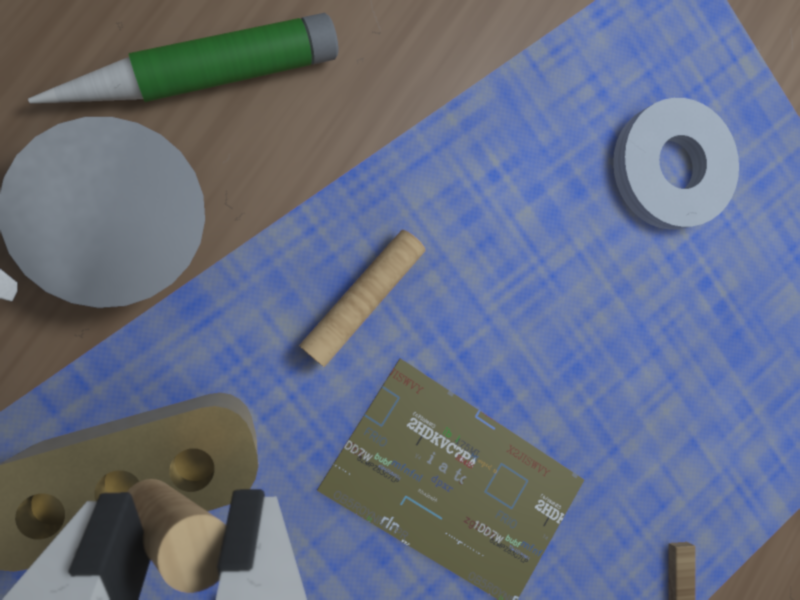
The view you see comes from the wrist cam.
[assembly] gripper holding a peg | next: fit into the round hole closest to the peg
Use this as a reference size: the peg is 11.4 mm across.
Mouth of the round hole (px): [192, 470]
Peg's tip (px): [148, 505]
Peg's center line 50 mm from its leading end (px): [192, 548]
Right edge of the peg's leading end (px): [174, 502]
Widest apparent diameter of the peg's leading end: 56 px
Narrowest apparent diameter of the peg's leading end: 49 px
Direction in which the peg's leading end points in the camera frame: [-0.48, 0.14, 0.87]

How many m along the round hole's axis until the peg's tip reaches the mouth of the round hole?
Unclear when looking along the axis: roughly 0.016 to 0.036 m. A look from the side would settle it.
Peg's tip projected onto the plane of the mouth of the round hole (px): [167, 471]
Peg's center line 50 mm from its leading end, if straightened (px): [97, 596]
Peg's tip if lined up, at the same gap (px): [179, 502]

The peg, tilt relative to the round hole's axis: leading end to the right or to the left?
Left

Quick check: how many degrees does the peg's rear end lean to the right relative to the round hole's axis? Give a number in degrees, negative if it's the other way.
15

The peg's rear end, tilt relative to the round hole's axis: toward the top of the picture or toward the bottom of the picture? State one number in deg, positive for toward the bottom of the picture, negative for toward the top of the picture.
-6

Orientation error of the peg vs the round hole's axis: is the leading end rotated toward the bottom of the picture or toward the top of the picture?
Down
